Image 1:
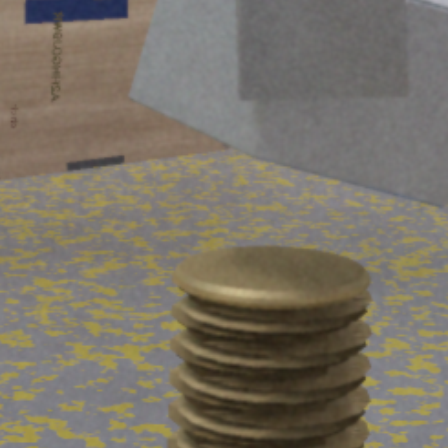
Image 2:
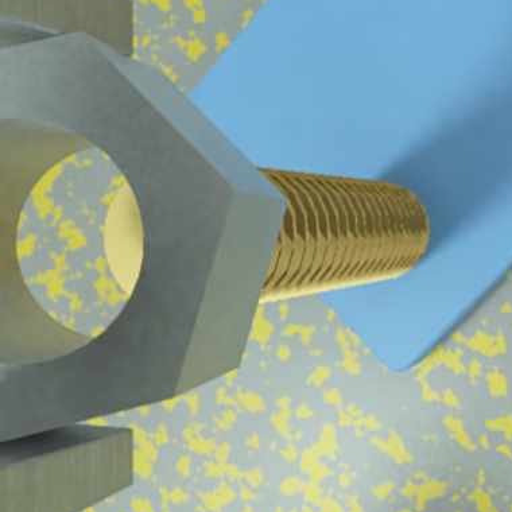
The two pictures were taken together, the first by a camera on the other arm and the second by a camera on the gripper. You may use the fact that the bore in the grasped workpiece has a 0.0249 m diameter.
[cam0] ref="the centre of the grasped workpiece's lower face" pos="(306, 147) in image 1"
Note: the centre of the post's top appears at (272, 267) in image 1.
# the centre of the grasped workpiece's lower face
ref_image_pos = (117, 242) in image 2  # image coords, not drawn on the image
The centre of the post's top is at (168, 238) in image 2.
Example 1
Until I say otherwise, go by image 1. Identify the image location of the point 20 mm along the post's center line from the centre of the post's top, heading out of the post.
(276, 96)
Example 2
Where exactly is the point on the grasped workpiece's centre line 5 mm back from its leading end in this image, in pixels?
(317, 106)
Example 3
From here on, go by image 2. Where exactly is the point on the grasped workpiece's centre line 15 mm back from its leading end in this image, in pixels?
(48, 241)
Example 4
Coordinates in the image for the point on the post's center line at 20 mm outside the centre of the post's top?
(55, 242)
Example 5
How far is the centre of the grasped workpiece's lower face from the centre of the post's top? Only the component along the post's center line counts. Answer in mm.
14.2 mm
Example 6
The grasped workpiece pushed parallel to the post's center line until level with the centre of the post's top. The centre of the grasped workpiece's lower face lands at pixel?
(189, 239)
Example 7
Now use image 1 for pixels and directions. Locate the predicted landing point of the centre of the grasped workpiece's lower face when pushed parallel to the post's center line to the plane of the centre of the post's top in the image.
(303, 268)
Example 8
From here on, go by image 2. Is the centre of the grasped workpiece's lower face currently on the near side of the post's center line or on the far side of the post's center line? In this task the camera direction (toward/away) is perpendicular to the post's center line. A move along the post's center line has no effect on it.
Near side
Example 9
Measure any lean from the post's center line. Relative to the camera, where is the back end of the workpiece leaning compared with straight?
Toward the camera
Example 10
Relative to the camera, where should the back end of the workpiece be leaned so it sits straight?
Away from the camera
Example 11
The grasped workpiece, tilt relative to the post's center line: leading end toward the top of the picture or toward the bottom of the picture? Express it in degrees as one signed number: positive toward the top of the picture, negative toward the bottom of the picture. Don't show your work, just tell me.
-1
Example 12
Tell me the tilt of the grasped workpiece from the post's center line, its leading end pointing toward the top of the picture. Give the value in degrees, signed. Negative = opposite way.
-1
